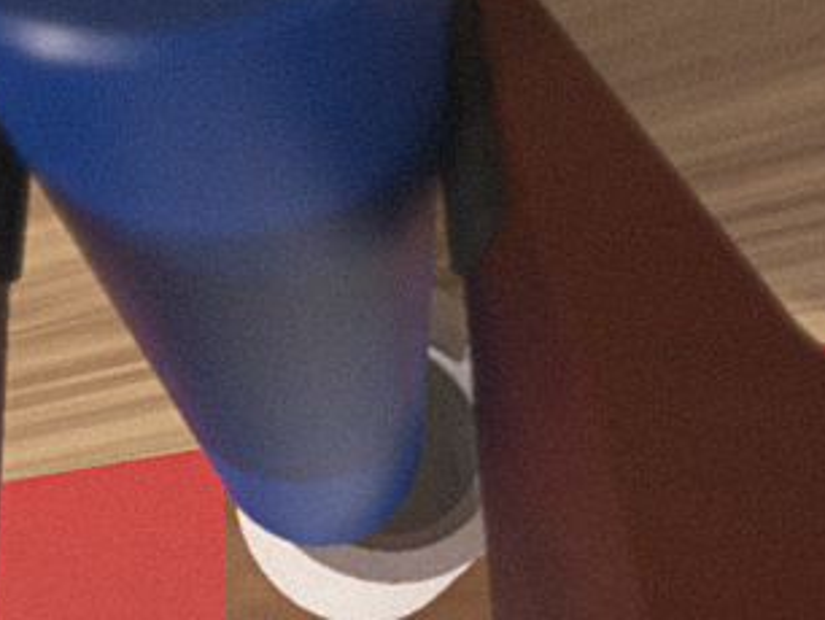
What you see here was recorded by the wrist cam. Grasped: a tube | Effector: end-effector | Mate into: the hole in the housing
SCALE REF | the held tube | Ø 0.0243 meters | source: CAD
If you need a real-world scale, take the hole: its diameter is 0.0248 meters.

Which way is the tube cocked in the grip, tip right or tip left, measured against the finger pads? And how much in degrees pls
right, 7 degrees
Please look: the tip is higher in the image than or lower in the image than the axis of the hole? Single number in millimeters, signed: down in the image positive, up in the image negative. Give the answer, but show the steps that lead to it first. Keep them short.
Tip at (316, 429), hole at (381, 416)
Gap along the axis ≈ 2.4 mm
Pushed straight in, it lands at (315, 435)
Its miss has a component of 18.7 px down in the image
Scale that way ≈ 8.96 px/mm
Offset = 18.7 / 8.96 = 2.1 mm
So: 2.1
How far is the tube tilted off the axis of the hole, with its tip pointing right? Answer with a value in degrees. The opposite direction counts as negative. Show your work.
Tip at (316, 429)
50 mm back along its center line: (275, 267)
If it were straight, that would be at (350, 266)
The difference has a component of 74.5 px left
At about 12.74 px/mm, that's 74.5 / 12.74 = 5.8 mm
Its rear end leans asin(5.8 / 50) = 7° that way, so its tip points right
So: 7
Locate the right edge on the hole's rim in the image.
(486, 415)
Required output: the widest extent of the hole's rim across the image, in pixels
225 px
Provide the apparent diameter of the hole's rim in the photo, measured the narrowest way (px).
204 px
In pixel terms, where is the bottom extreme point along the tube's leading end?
(321, 547)
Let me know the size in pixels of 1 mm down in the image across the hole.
8.9
